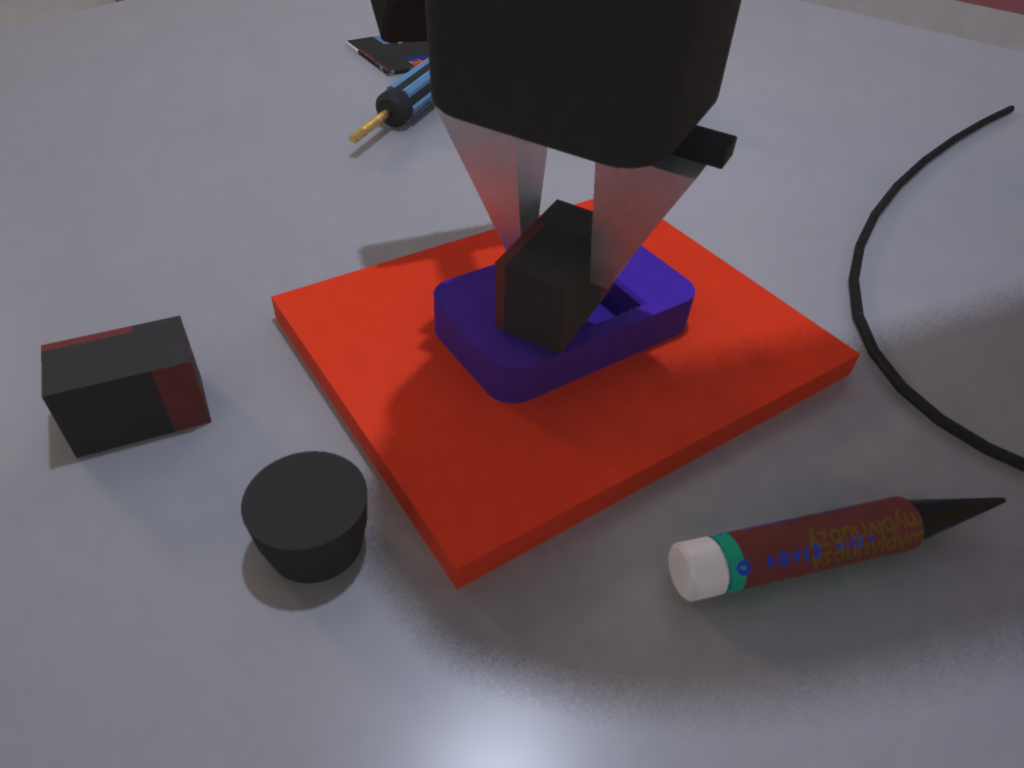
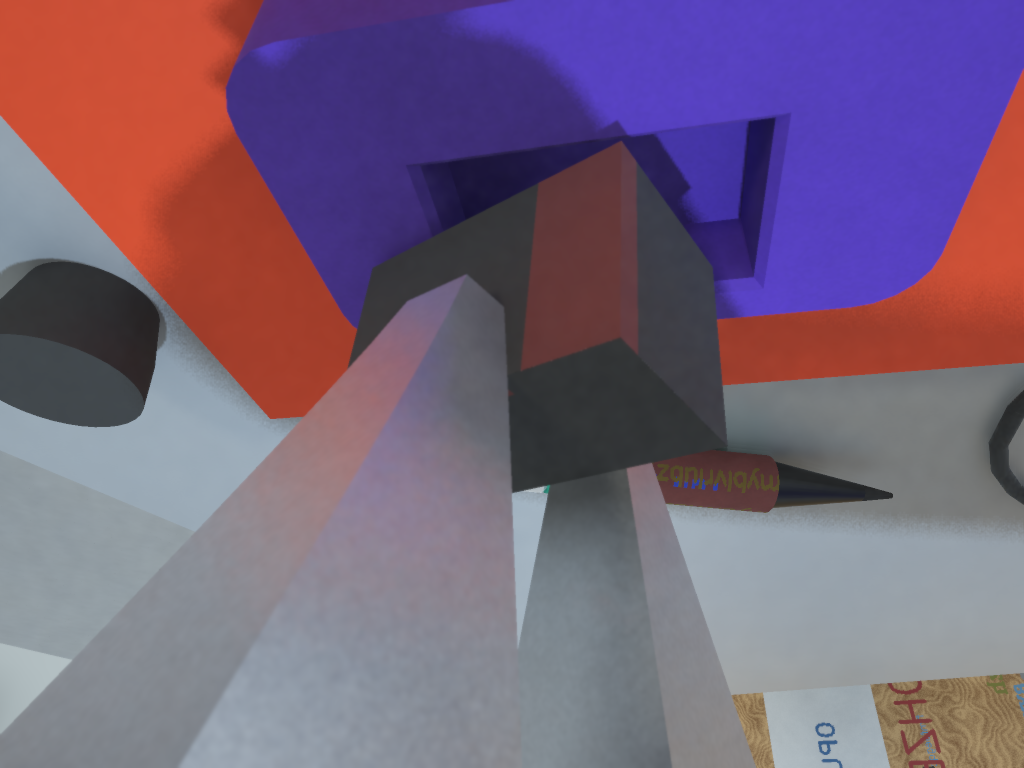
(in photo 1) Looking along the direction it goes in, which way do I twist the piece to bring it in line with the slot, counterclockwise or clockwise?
Twist it 26° clockwise.
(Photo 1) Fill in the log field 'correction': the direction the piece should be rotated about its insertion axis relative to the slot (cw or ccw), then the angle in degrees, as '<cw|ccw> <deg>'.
cw 26
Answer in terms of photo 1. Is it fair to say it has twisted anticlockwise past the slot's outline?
Yes
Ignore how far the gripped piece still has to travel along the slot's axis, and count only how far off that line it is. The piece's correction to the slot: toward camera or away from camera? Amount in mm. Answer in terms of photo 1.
Away from camera, 8.2 mm.
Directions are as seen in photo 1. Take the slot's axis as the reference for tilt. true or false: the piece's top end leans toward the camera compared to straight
true
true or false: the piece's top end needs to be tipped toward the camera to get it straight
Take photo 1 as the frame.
false
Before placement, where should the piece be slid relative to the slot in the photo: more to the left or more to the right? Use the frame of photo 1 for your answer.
It should be slid more to the right.
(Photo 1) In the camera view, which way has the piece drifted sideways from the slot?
To the left
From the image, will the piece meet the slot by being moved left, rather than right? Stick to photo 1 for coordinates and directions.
No
